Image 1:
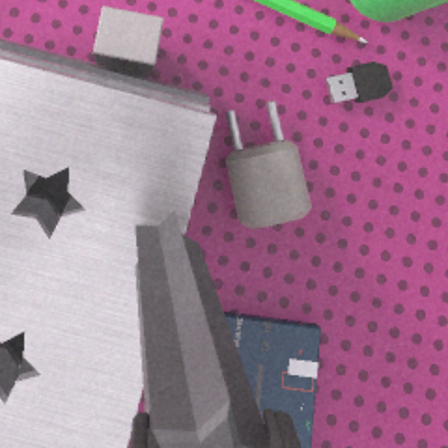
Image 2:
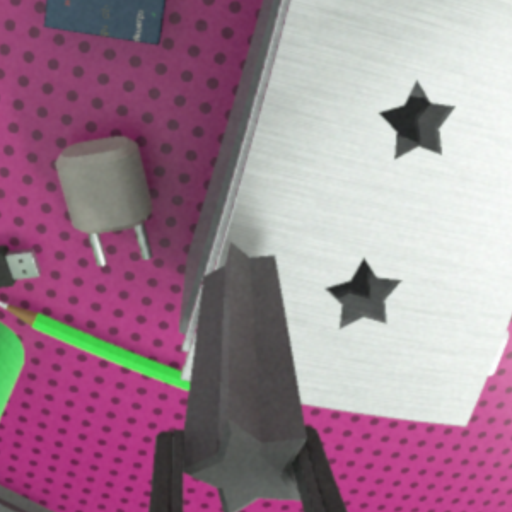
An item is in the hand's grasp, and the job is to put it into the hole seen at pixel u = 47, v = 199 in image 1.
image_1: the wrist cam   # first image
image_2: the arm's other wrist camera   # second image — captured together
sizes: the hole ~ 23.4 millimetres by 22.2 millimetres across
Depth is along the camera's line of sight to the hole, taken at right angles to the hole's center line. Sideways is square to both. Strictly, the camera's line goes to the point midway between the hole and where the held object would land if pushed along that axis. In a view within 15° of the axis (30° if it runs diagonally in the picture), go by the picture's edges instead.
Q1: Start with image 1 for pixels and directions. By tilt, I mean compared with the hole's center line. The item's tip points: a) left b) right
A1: a
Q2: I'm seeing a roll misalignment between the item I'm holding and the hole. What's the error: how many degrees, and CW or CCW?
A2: 15° CCW
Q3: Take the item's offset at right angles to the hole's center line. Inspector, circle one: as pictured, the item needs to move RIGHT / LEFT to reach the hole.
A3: Left
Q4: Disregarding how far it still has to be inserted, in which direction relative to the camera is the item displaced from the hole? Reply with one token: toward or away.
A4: away
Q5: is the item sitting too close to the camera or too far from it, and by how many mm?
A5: too far from the camera, 2.6 mm
